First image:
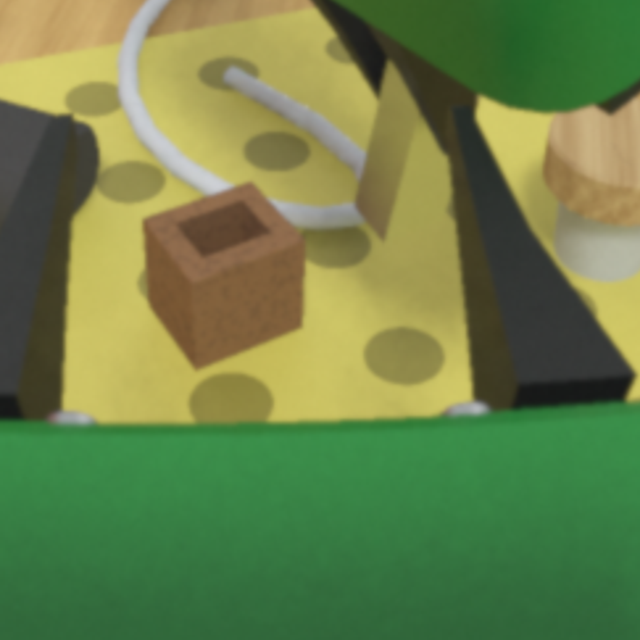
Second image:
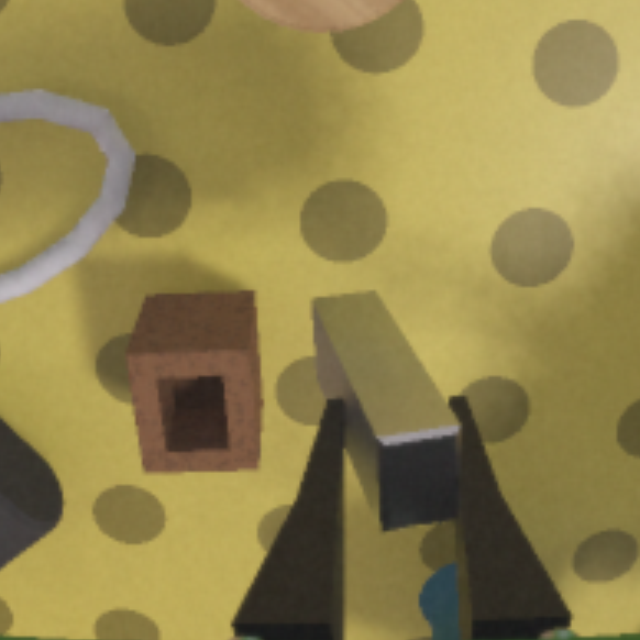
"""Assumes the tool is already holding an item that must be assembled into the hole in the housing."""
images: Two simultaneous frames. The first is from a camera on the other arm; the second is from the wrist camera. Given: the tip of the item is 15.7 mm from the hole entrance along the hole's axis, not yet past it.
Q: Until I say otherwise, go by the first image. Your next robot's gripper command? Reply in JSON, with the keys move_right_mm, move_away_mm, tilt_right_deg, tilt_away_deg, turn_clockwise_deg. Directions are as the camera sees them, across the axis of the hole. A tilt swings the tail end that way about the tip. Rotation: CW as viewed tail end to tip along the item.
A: {"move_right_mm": -38.3, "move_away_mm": 12.3, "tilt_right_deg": -7, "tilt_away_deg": 7, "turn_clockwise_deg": 1}
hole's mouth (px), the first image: [222, 228]
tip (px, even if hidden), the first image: [397, 215]
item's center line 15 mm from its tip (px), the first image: [411, 166]
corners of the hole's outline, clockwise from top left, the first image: [174, 223], [242, 199], [271, 232], [202, 258]
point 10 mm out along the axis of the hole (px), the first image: [222, 194]
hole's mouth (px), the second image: [193, 414]
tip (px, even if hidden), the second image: [344, 332]
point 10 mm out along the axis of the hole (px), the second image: [188, 441]
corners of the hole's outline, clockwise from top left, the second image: [155, 378], [222, 376], [230, 449], [166, 451]
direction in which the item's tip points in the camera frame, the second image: [-0.27, -0.40, 0.88]
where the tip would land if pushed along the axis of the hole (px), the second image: [341, 296]
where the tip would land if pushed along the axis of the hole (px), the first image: [392, 269]

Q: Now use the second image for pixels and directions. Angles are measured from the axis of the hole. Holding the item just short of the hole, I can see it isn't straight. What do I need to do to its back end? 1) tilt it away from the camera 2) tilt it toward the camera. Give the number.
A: 1

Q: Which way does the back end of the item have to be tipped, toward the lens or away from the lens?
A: Away from the lens

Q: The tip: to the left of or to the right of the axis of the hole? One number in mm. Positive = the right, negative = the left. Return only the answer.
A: 28
